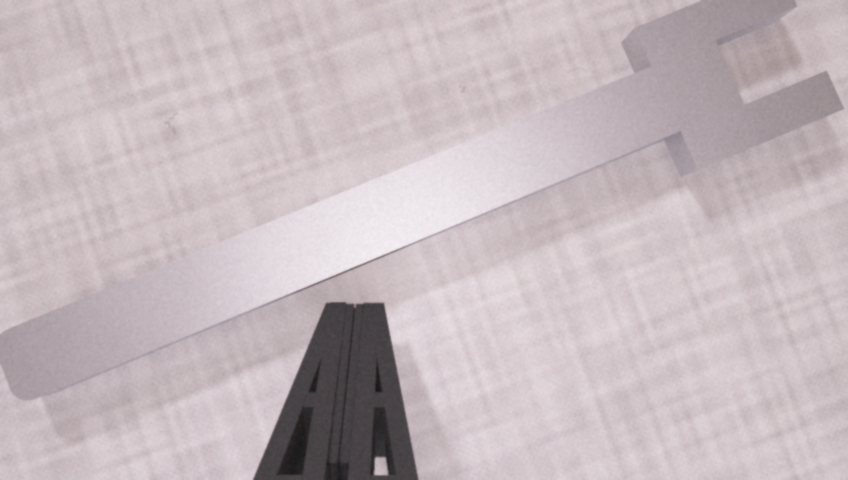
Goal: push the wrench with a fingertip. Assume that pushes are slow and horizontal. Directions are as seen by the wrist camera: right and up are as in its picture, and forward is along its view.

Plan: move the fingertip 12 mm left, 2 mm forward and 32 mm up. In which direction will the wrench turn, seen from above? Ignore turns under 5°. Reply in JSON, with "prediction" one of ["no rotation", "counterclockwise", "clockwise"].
{"prediction": "clockwise"}
